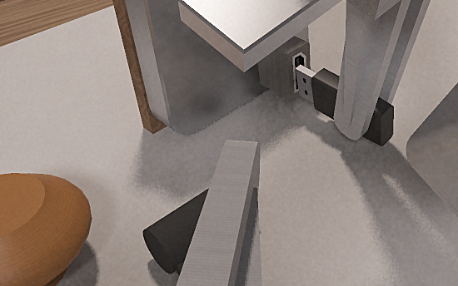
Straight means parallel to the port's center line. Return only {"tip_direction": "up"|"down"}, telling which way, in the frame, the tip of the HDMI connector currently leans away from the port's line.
{"tip_direction": "up"}

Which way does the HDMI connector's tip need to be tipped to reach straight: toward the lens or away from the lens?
Away from the lens, by 3°.

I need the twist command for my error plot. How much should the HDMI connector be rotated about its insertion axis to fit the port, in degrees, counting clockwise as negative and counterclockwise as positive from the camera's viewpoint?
-9°

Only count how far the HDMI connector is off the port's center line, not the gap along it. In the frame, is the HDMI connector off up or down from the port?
down

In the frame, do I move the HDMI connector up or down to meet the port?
up

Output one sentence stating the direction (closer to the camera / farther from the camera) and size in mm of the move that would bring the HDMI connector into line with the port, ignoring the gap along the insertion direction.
Move it 1.4 mm farther from the camera.

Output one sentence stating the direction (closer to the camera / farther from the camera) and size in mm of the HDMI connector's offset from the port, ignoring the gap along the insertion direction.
The HDMI connector is 1.4 mm closer to the camera.
